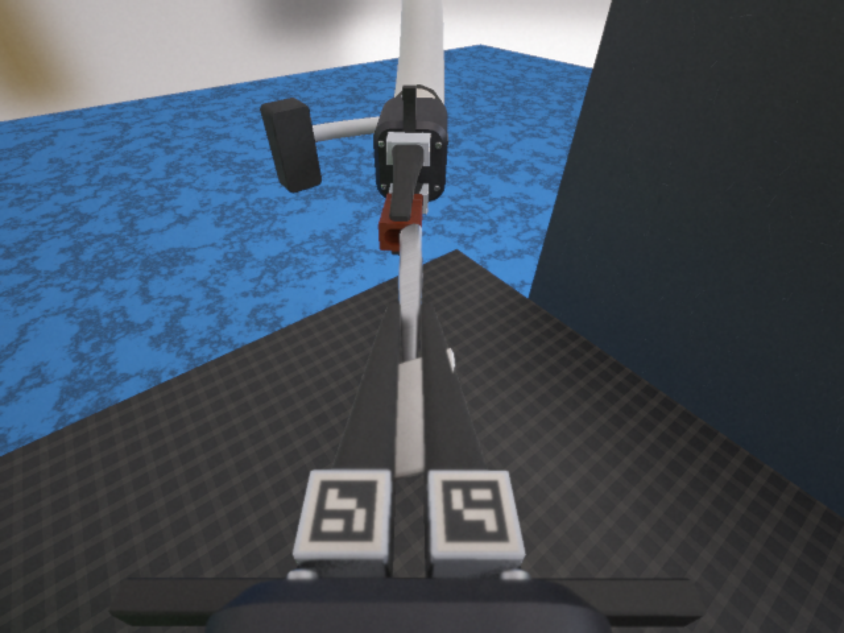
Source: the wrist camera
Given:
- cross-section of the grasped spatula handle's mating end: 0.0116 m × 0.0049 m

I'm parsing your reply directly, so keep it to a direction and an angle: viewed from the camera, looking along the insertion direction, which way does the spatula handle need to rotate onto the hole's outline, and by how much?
clockwise 24°
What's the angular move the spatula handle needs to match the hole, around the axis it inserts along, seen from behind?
24 degrees clockwise
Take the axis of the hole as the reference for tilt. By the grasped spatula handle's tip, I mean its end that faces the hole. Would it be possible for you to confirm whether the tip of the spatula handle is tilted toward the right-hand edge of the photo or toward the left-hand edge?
It is tilted toward the left-hand edge.
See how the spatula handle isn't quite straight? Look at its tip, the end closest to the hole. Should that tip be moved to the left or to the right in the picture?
Right
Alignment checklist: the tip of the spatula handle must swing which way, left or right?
right
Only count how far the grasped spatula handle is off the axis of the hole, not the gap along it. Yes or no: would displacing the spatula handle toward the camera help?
No
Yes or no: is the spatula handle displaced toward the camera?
Yes
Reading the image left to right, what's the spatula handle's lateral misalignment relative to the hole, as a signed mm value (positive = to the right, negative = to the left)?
+5.6 mm
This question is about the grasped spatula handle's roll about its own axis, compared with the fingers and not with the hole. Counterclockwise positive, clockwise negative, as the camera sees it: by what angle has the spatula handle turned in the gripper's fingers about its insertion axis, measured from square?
24°
